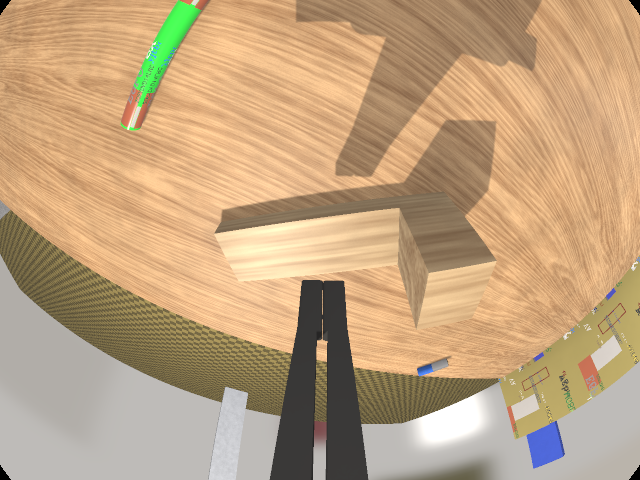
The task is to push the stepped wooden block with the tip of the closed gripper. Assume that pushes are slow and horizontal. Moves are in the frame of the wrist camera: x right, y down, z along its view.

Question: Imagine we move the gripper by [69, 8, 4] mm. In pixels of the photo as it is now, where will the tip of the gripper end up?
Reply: [438, 293]

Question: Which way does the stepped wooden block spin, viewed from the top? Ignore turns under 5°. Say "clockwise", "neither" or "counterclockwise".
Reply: neither

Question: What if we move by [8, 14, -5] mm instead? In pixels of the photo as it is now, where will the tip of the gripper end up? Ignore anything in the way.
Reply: [337, 313]

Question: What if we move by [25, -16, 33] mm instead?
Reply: [360, 252]

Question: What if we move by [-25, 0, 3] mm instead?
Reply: [276, 284]

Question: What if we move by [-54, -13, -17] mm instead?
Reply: [211, 263]
